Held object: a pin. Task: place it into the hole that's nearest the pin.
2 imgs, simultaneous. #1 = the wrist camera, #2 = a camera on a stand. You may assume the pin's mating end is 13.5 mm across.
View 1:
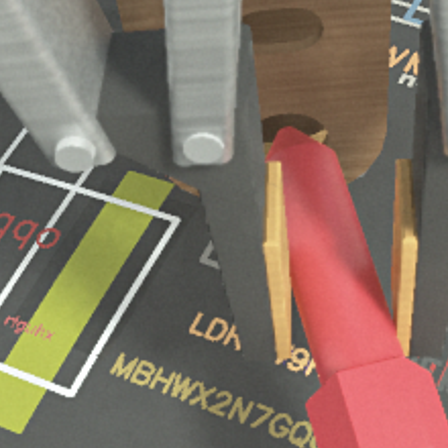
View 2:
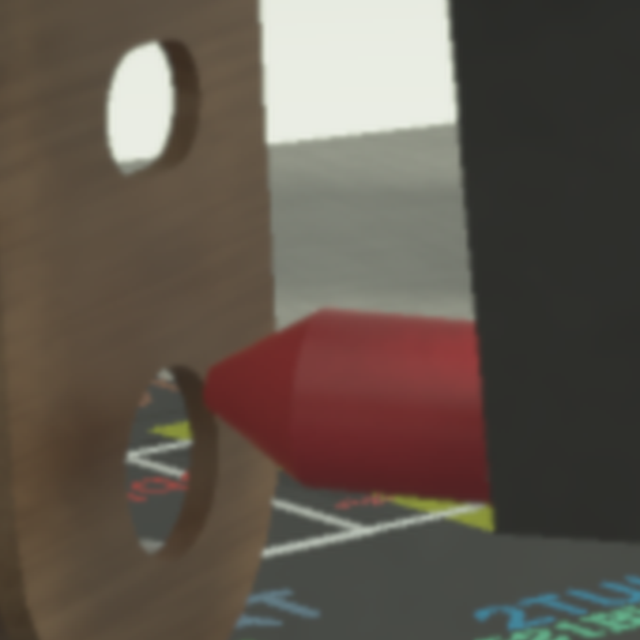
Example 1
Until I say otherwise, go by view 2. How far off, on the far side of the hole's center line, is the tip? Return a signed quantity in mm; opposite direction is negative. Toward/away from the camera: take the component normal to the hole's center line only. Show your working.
View 2: tip at (210, 387), hole at (173, 463)
View 1: tip at (286, 132), hole at (286, 141)
Let g be the gap along the axis, d the offset away from view 2's camera, and s the offset downward in view 2
s ≈ -5.9 mm
In view 2 it looks 2.3 mm out along the axis: 0.89 g + 0.46 d = 2.3
In view 1 it looks 0.1 mm across the axis (right is positive): 0.97 d - 0.26 s = 0.1
Solving: g = 3.3 mm, d = -1.5 mm
So: -1.5
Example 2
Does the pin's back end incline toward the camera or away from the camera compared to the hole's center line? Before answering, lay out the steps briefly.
Tip at (210, 387)
10 mm back along its center line: (342, 399)
If it were straight, that would be at (333, 394)
The difference has a component of 11.4 px away from the camera
At about 5.97 px/mm, that's 11.4 / 5.97 = 1.9 mm
Its back end leans asin(1.9 / 10) = 11° that way, so its tip points toward the camera
So: Away
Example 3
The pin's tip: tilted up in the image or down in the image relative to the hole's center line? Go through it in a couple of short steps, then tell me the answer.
Tip at (210, 387)
10 mm back along its center line: (342, 399)
If it were straight, that would be at (333, 394)
The difference has a component of 4.3 px down in the image
At about 13.64 px/mm, that's 4.3 / 13.64 = 0.3 mm
Its back end leans asin(0.3 / 10) = 2° that way, so its tip points up in the image
So: Up
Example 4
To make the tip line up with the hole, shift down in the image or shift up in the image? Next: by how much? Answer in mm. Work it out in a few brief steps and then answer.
Tip at (210, 387), hole at (173, 463)
Gap along the axis ≈ 3.4 mm
Pushed straight in, it lands at (170, 384)
Its miss has a component of 78.4 px up in the image
Scale that way ≈ 13.34 px/mm
Offset = 78.4 / 13.34 = 5.9 mm
So: Down, 5.9 mm
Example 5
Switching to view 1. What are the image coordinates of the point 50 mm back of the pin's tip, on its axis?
(368, 387)
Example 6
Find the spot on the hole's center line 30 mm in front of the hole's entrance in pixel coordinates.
(298, 278)
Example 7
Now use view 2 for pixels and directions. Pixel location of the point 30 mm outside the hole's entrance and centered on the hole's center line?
(549, 491)
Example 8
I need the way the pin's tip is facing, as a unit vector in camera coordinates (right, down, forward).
[-0.90, -0.11, 0.42]
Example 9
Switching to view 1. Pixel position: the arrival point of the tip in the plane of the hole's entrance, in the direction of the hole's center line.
(285, 118)
